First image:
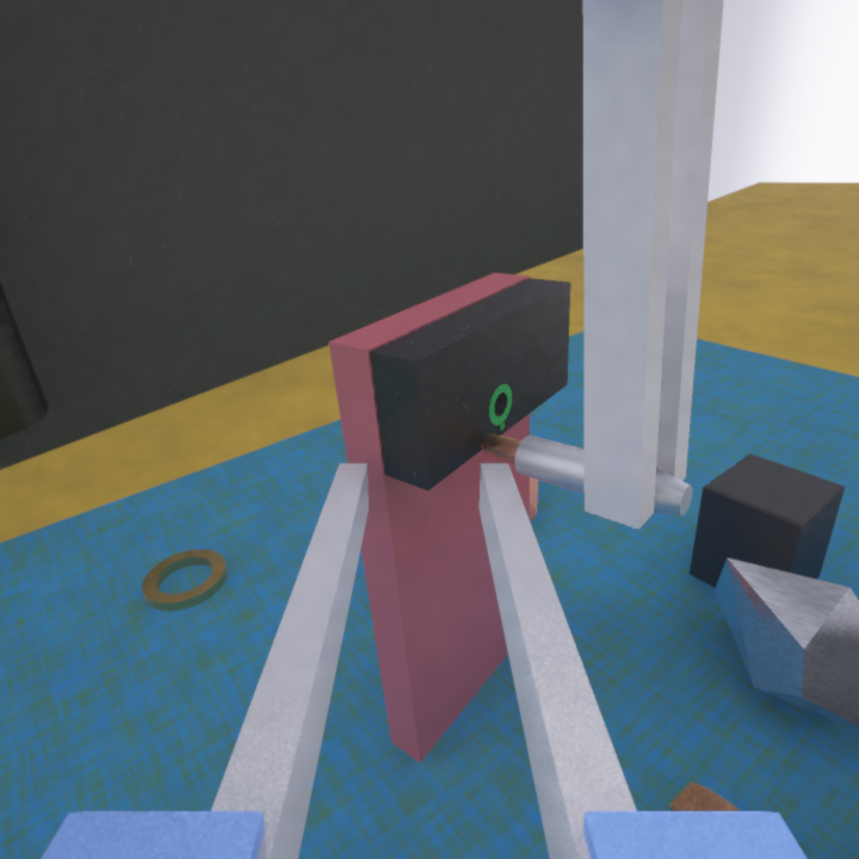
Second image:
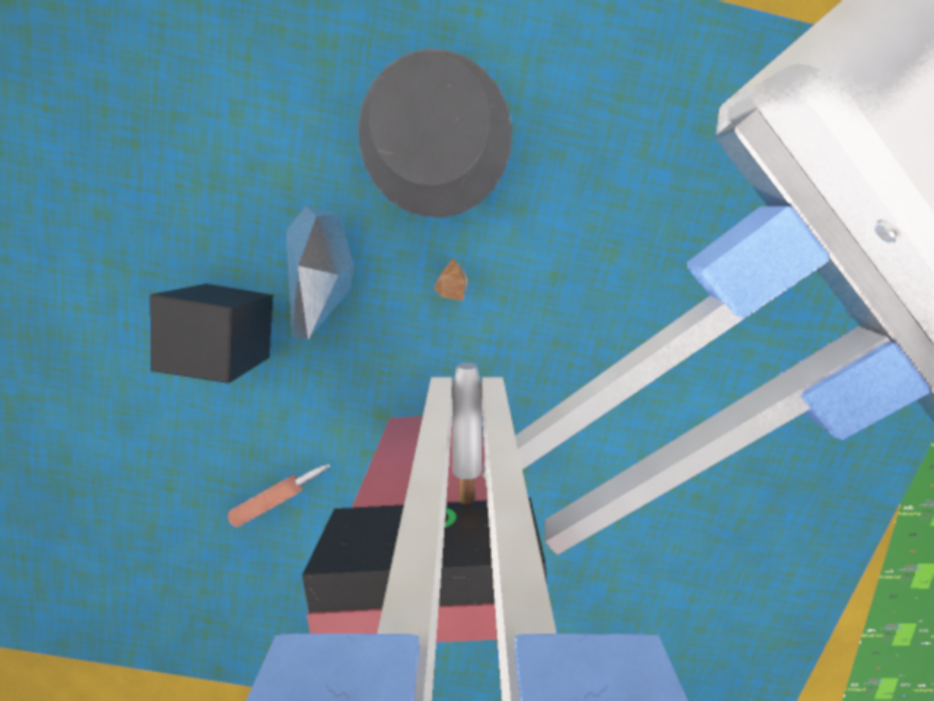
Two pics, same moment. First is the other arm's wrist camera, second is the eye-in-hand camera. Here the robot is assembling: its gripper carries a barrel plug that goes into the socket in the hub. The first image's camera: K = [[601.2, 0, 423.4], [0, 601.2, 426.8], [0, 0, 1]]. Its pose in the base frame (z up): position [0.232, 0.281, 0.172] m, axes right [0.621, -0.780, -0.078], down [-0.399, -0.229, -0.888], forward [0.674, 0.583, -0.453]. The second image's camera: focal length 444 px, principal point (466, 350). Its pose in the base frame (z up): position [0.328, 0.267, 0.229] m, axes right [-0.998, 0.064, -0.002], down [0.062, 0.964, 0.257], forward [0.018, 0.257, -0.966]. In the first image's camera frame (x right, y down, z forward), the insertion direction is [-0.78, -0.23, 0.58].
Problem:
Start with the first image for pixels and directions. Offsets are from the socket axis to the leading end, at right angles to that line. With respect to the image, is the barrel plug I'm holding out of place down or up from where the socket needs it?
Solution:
down
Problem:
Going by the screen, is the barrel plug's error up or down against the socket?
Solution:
The error is down on the screen.
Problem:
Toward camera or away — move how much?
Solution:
4.1 mm away from the camera.
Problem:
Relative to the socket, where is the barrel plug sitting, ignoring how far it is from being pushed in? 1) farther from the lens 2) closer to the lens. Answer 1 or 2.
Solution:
2
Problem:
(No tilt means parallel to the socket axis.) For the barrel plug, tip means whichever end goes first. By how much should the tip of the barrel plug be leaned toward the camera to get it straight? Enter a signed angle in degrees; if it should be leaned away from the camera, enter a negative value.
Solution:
5°
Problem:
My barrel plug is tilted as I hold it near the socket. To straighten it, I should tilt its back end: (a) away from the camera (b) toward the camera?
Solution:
a
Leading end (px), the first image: (486, 443)
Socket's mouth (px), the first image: (500, 404)
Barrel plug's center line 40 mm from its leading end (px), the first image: (654, 491)
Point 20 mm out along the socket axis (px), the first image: (578, 423)
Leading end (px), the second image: (467, 500)
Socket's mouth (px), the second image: (439, 518)
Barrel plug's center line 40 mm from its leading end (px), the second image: (467, 385)
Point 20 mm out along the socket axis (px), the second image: (434, 459)
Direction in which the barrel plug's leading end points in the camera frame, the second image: [0.00, 0.95, 0.30]
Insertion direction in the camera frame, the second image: [0.06, 0.96, 0.26]
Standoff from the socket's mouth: 0.0014 m
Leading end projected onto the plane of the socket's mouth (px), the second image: (467, 504)
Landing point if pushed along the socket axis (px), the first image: (481, 442)
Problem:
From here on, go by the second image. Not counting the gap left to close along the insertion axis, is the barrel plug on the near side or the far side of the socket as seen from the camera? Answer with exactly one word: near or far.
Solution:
far
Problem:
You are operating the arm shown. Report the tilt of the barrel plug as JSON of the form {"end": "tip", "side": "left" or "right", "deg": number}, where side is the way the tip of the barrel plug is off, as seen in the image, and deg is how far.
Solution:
{"end": "tip", "side": "left", "deg": 3}
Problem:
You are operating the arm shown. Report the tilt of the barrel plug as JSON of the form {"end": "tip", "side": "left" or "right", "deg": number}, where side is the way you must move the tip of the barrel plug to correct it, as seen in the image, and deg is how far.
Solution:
{"end": "tip", "side": "right", "deg": 3}
